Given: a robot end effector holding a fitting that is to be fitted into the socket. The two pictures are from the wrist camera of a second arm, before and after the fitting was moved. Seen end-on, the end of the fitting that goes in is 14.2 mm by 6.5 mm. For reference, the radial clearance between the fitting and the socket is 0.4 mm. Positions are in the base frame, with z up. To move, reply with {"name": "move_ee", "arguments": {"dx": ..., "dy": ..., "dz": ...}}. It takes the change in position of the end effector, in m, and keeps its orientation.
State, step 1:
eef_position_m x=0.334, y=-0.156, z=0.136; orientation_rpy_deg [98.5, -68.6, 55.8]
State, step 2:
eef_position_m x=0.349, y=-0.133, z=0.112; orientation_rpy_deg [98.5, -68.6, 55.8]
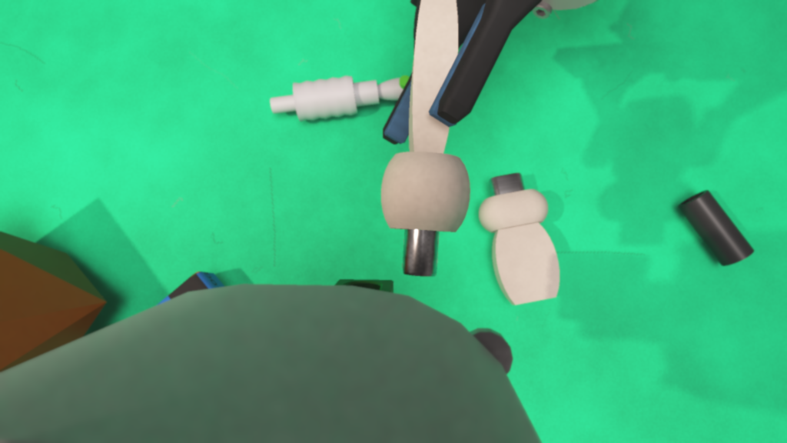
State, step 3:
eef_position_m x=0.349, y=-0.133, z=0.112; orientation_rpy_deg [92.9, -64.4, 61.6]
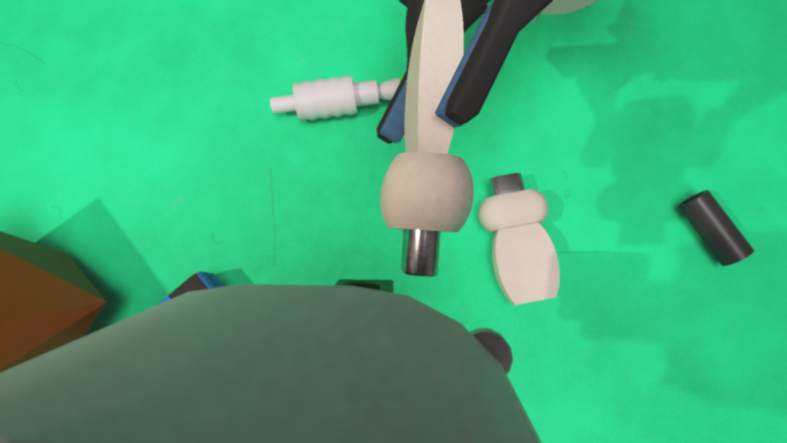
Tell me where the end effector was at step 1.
x=0.334, y=-0.156, z=0.136
